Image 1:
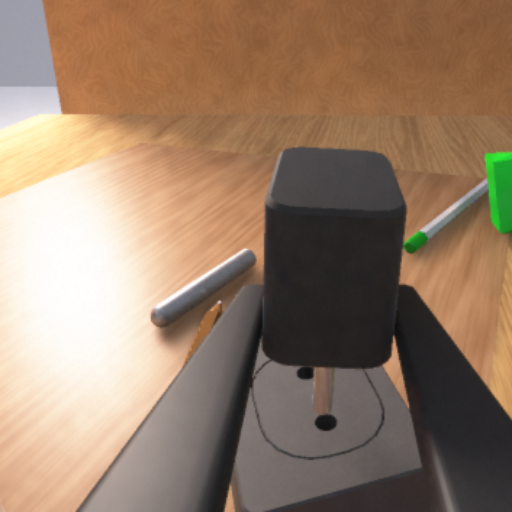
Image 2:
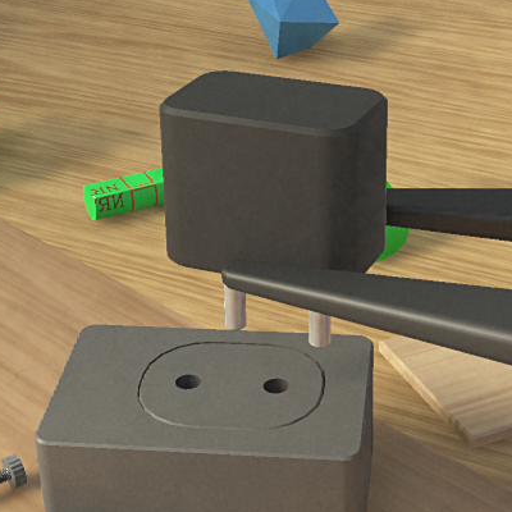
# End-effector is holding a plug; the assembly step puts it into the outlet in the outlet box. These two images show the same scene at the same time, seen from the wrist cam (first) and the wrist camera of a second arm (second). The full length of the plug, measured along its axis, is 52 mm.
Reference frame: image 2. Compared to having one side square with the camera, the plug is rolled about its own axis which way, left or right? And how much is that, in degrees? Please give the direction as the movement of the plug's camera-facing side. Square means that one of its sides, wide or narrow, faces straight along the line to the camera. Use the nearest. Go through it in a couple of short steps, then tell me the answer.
Across its lower end, its midline runs from (227, 325) to (329, 345)
Square to the camera, that would run from (221, 336) to (333, 334)
So it's rolled about 24° left
Answer: 24° left

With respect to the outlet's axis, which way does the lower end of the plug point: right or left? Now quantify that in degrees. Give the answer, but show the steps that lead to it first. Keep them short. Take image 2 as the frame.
Lower end at (277, 335)
50 mm back along its center line: (273, 107)
If it were straight, that would be at (270, 114)
The difference has a component of 4.3 px right
At about 5.22 px/mm, that's 4.3 / 5.22 = 0.8 mm
Its top leans asin(0.8 / 50) = 1° that way, so its lower end points left
Answer: 1° left

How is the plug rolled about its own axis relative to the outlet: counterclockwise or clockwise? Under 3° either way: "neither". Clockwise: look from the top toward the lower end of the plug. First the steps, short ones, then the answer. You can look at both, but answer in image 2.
Across its lower end, its midline runs from (227, 325) to (329, 345)
Matched to the outlet, that would run from (222, 332) to (333, 337)
So it's rolled about 17° clockwise
Answer: Clockwise

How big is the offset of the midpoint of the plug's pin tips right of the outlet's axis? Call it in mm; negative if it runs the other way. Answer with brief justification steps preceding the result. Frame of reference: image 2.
Lower end at (277, 335), outlet at (231, 383)
Gap along the axis ≈ 13.5 mm
Pushed straight in, it lands at (279, 388)
Its miss has a component of 47.1 px right
Scale that way ≈ 4.7 px/mm
Offset = 47.1 / 4.7 = 10.0 mm
Answer: 10.0

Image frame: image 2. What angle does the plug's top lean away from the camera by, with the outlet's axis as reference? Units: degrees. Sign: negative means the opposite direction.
4

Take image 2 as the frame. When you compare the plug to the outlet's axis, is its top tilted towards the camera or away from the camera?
Away

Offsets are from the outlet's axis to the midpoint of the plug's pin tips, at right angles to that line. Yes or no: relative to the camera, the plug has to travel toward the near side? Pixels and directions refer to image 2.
No

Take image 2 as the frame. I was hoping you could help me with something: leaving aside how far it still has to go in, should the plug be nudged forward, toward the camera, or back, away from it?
back
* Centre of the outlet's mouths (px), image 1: (315, 396)
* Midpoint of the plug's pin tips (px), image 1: (322, 380)
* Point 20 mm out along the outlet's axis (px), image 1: (313, 331)
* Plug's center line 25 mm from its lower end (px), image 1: (328, 287)
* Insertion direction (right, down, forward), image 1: [0.01, 0.95, 0.31]
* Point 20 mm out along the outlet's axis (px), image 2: (227, 304)
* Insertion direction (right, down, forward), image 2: [0.03, 0.88, 0.48]
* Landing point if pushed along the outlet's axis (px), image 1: (323, 425)
